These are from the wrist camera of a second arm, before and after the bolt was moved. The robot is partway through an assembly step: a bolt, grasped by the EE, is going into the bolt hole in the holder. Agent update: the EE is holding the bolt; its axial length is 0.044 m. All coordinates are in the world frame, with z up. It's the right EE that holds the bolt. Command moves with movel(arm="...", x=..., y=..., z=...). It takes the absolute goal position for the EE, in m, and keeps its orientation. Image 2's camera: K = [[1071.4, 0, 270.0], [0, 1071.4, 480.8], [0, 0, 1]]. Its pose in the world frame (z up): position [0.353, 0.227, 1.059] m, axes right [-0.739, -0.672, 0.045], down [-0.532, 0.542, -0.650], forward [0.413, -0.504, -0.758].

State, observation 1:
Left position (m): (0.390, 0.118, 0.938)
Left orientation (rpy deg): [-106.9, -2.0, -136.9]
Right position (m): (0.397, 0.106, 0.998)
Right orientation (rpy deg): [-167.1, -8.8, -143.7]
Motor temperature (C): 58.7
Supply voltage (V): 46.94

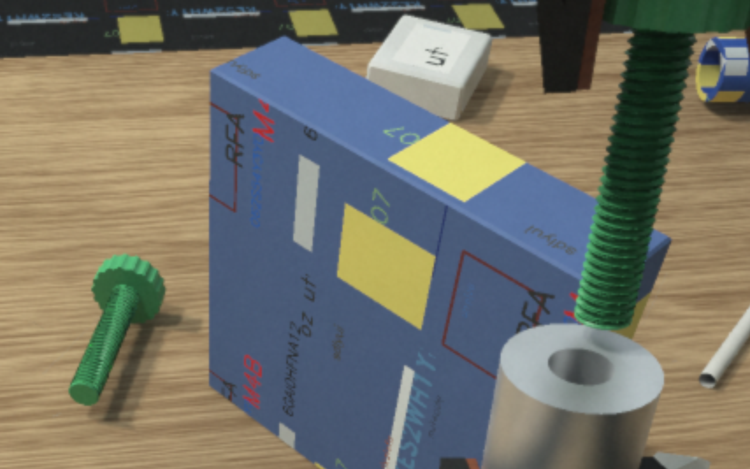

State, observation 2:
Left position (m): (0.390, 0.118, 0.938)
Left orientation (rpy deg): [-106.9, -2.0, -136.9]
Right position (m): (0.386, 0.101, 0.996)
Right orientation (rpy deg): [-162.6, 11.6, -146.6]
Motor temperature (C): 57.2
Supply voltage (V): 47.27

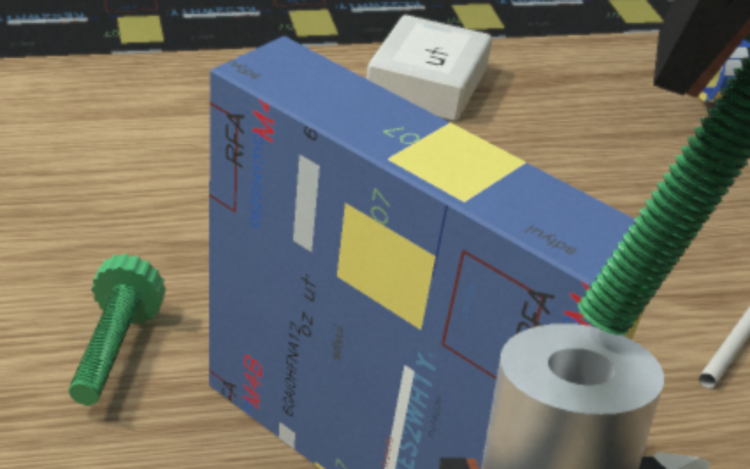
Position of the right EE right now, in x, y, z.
(0.386, 0.101, 0.996)
